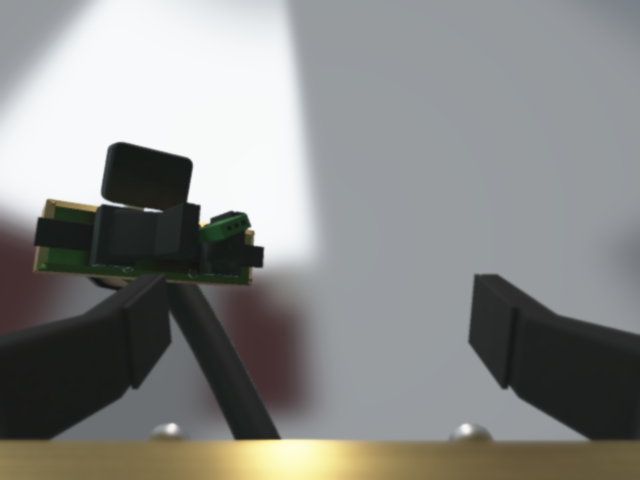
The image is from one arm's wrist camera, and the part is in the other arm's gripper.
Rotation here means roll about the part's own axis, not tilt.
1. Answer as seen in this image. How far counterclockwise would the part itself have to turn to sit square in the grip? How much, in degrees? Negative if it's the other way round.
-28.2
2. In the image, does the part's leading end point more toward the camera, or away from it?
toward
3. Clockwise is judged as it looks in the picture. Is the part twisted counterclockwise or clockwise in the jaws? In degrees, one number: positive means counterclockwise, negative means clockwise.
28.2
